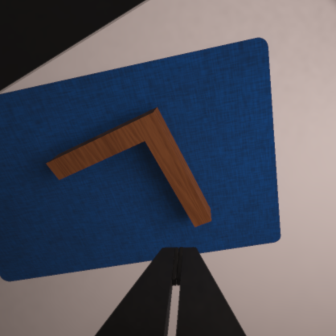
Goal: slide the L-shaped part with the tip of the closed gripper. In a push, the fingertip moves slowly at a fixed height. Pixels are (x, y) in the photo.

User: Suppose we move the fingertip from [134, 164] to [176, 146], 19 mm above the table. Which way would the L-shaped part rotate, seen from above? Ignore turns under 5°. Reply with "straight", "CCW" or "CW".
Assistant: straight
